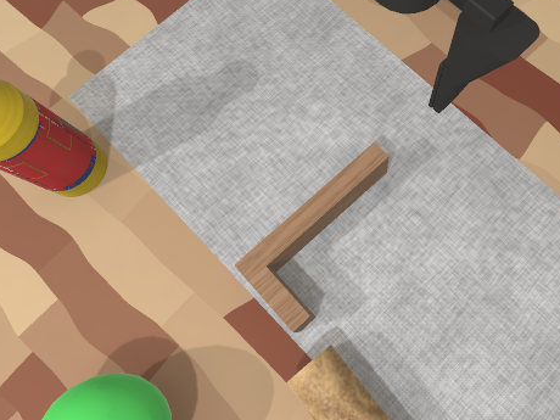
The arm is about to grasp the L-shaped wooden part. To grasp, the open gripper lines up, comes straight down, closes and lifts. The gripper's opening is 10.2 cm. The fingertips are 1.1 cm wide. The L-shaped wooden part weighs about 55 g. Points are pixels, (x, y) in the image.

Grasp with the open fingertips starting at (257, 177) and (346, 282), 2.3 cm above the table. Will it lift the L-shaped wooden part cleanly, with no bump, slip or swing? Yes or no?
Yes
